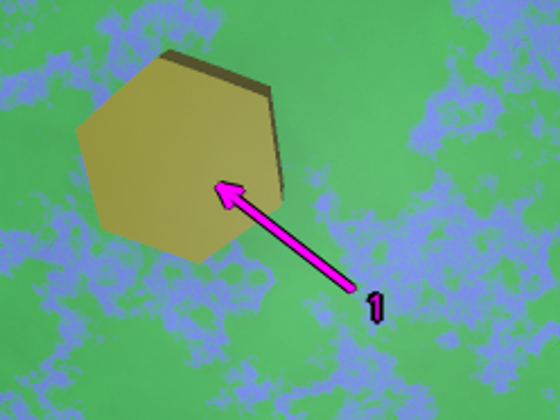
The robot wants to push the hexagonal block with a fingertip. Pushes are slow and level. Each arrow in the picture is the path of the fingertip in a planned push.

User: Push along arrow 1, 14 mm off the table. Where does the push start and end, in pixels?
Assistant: From [351, 288] to [220, 187]

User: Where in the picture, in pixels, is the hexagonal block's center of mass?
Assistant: [183, 156]

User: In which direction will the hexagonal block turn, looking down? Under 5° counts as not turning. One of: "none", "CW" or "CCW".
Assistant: none
